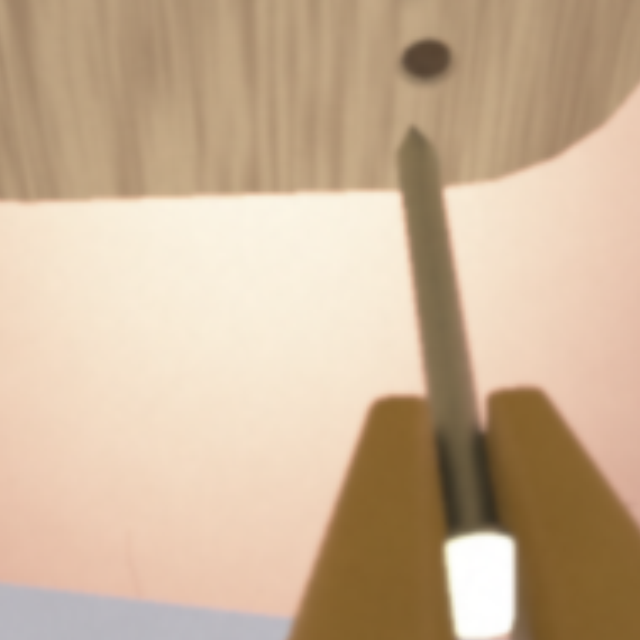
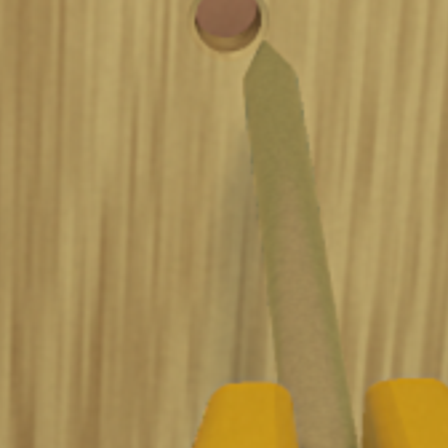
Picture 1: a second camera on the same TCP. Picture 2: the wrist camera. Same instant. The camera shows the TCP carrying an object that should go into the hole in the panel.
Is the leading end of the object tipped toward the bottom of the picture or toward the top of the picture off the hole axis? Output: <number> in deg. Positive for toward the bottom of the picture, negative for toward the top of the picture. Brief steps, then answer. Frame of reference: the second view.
Leading end at x=264, y=44
30 mm back along its center line: x=305, y=328
If it were straight, that would be at x=300, y=170
The difference has a component of 165.1 px toward the bottom of the picture
At about 19.76 px/mm, that's 165.1 / 19.76 = 8.4 mm
Its tail end leans asin(8.4 / 30) = 16° that way, so its leading end points toward the top of the picture
Final answer: -16
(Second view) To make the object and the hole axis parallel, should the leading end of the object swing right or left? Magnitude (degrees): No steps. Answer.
right, 1°
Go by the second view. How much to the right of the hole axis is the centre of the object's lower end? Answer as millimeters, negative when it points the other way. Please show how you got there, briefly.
Leading end at x=264, y=44, hole at x=228, y=20
Gap along the axis ≈ 7.5 mm
Pushed straight in, it lands at x=257, y=20
Its miss has a component of 29.3 px right
Scale that way ≈ 15.65 px/mm
Offset = 29.3 / 15.65 = 1.9 mm
Final answer: 1.9
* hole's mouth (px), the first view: x=427, y=62
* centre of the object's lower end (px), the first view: x=412, y=127
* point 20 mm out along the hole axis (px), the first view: x=450, y=239
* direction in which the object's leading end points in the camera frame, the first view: [-0.03, -0.61, 0.79]
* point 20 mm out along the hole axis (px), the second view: x=243, y=90
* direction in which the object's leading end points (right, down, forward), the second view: [-0.03, -0.61, 0.79]
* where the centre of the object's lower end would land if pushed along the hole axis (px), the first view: x=404, y=64
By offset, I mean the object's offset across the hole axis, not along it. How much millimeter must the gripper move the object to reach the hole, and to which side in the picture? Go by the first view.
1.9 mm to the right
